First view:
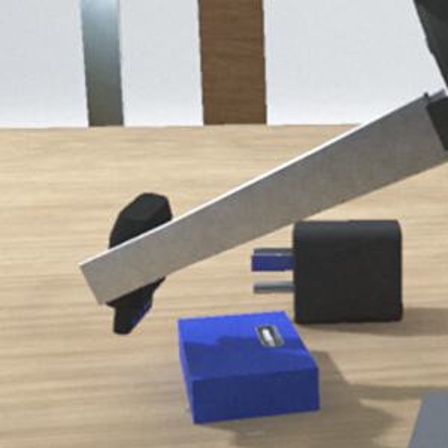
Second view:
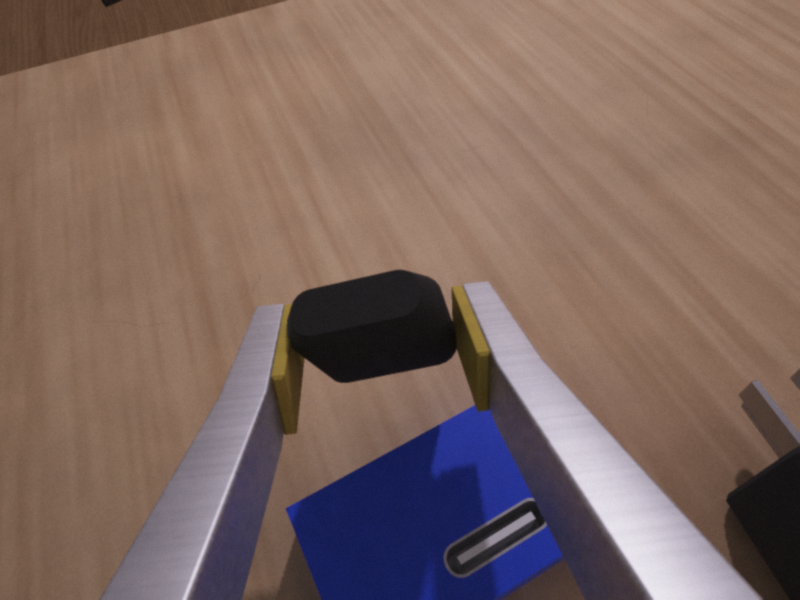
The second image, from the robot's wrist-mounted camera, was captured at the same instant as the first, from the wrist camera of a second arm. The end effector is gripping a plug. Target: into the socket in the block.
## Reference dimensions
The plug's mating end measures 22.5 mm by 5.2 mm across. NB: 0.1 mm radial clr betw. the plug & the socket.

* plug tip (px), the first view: (132, 318)
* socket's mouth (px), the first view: (269, 335)
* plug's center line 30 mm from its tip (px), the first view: (141, 229)
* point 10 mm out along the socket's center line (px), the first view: (268, 305)
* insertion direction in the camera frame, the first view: [-0.01, 0.98, 0.20]
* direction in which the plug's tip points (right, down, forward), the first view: [-0.21, 0.91, 0.36]
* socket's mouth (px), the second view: (497, 536)
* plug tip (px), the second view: (399, 361)
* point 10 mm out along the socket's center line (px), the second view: (501, 524)
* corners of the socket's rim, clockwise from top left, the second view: (442, 552), (534, 496), (551, 520), (456, 579)
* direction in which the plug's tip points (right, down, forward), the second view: [0.20, 0.37, 0.91]
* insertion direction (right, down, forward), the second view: [0.07, 0.58, 0.81]
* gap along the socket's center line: 9.0 mm
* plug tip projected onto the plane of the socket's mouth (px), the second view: (402, 380)
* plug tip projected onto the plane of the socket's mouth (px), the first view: (134, 347)

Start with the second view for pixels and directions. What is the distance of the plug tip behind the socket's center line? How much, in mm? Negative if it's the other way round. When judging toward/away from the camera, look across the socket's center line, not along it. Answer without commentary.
35.0

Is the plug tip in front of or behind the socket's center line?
behind

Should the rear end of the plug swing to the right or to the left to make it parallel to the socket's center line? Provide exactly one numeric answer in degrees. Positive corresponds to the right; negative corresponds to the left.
7

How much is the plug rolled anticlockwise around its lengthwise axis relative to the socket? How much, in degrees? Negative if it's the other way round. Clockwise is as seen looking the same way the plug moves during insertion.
-22

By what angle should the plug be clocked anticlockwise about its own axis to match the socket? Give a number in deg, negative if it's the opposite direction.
22

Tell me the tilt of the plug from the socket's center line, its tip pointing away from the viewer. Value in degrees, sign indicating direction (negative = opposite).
14

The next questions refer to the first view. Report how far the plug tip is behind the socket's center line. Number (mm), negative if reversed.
-2.7

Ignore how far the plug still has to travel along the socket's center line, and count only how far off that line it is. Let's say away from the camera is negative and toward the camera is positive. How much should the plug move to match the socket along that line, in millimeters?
-2.7 mm

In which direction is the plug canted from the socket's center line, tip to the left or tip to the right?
left

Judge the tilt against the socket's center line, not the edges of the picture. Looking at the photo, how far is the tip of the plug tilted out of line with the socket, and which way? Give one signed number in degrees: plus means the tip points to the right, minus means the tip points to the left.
-9°
